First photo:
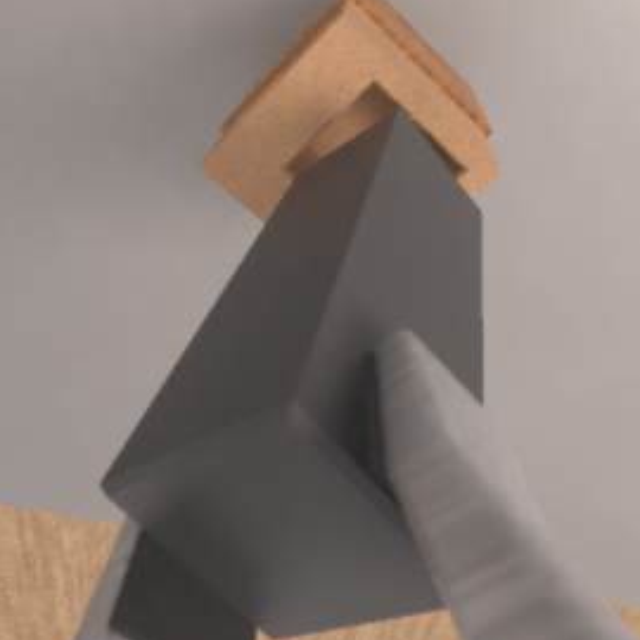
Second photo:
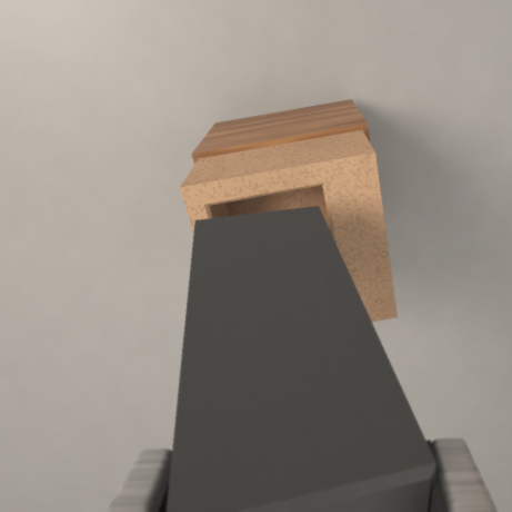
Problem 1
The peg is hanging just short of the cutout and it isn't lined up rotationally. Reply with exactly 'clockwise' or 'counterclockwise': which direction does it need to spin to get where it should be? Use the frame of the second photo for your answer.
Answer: counterclockwise
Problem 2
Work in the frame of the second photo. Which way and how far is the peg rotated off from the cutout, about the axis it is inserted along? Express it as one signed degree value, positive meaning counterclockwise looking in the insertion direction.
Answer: -7°
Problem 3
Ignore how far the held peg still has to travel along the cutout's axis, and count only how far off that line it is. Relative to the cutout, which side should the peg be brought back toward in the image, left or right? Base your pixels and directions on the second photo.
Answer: Right
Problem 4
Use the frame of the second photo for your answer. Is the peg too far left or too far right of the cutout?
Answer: left
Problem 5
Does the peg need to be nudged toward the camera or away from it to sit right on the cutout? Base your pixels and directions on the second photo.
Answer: Away from it
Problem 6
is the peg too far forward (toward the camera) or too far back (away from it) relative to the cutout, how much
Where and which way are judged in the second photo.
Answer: too far forward, 1 mm
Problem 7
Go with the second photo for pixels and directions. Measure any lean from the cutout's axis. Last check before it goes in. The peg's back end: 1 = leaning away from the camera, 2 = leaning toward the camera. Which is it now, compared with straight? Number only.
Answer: 1
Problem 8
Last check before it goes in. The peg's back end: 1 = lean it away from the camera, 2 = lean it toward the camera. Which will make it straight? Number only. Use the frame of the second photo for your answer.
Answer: 2
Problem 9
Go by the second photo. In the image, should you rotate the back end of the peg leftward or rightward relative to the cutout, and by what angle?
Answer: Leftward, 9°
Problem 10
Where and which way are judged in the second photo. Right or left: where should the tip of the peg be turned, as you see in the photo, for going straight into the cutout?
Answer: right
